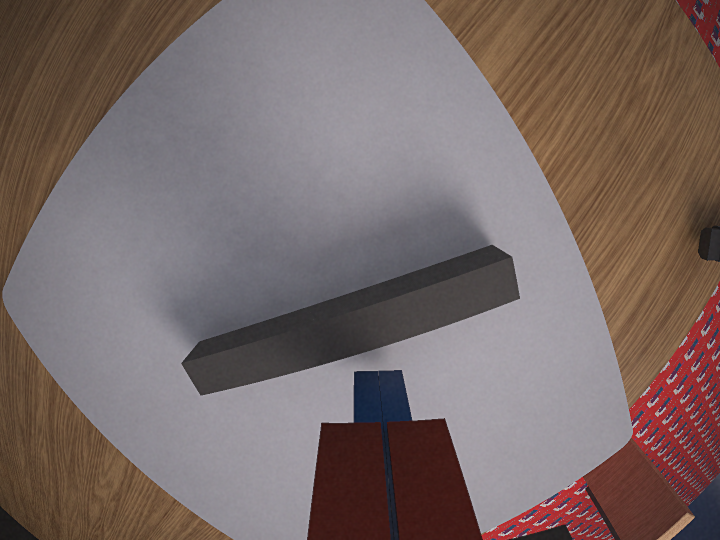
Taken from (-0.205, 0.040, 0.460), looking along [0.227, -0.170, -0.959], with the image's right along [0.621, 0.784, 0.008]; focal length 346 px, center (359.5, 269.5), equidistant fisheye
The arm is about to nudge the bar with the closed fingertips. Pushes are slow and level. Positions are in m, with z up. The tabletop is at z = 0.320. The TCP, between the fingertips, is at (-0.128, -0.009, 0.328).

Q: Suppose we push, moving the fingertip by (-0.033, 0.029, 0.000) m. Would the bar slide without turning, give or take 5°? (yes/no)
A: no

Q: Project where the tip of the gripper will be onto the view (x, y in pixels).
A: (384, 287)

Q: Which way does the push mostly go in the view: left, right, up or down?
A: up
